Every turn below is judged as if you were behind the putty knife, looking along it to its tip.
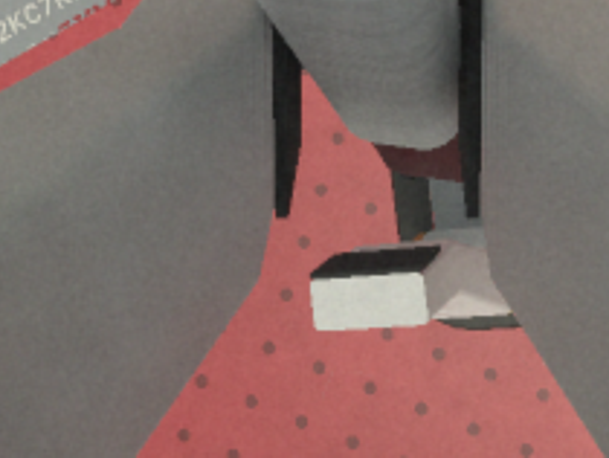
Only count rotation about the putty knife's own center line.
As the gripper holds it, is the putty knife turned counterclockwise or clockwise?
Clockwise
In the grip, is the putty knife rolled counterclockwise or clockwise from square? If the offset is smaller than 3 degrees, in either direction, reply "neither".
Clockwise
